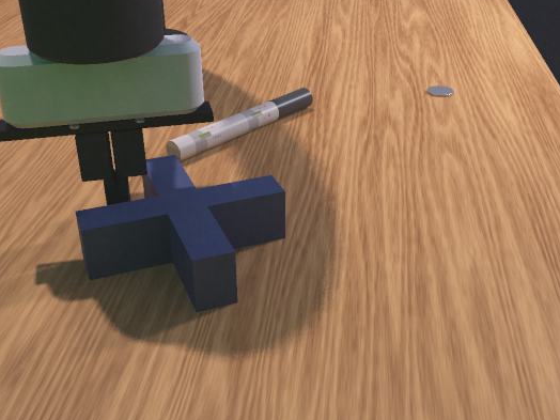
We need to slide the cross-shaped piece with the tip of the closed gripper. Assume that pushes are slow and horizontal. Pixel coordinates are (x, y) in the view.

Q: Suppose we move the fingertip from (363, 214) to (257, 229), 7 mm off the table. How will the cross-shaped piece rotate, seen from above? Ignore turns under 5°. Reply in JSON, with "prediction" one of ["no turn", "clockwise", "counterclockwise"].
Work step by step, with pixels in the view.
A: In the view, it goes mostly left.
The center of mass is at (184, 225). Projected to the push's height, it's at (185, 238).
The push's line passes through the center of mass.
Pushing left, through the center of mass, slides it with almost no turn.
Answer: {"prediction": "no turn"}
